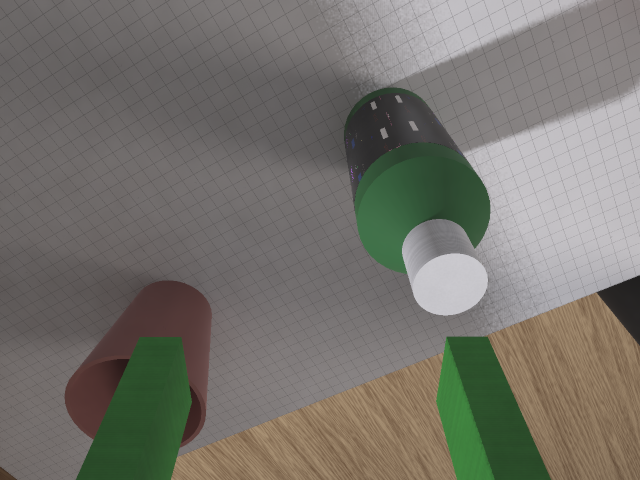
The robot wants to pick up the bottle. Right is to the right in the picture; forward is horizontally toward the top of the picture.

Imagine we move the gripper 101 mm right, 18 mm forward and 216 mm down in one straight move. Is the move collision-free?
No.
